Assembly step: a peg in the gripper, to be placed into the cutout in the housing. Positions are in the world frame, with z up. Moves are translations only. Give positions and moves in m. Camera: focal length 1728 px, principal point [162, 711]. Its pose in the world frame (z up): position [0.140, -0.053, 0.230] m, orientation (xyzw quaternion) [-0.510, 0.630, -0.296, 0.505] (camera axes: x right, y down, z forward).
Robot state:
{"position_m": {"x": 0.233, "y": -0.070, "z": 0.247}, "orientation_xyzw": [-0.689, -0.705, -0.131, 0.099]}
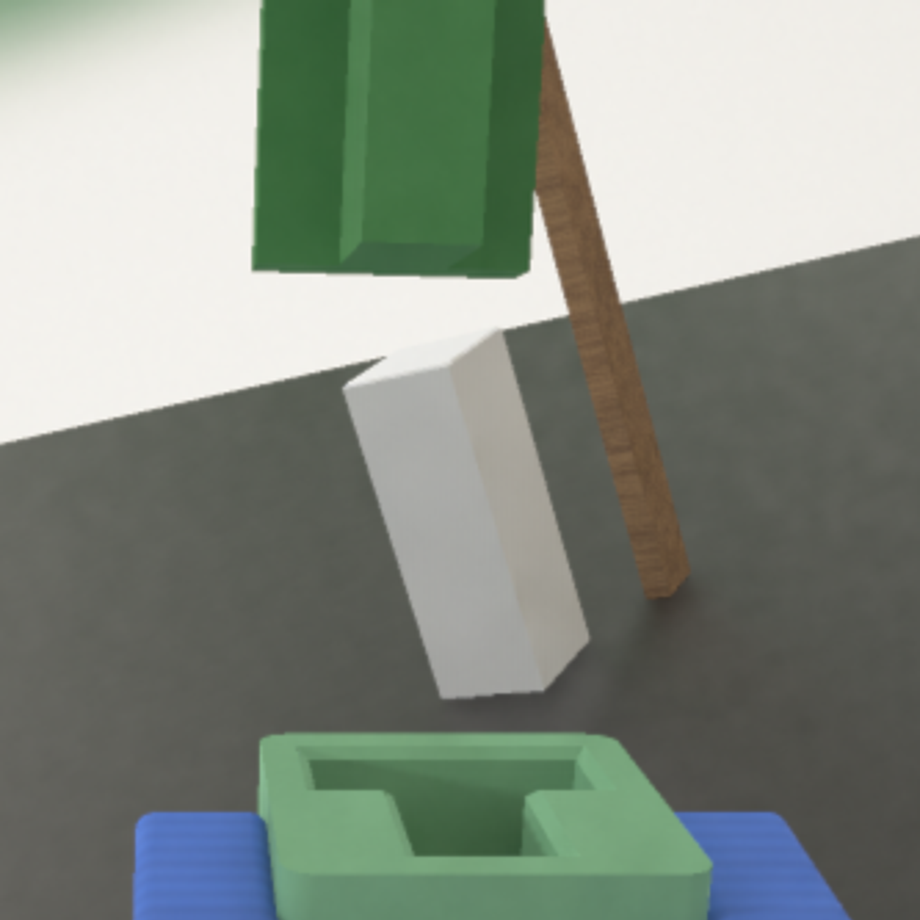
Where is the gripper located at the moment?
{"x": 0.233, "y": -0.070, "z": 0.247}
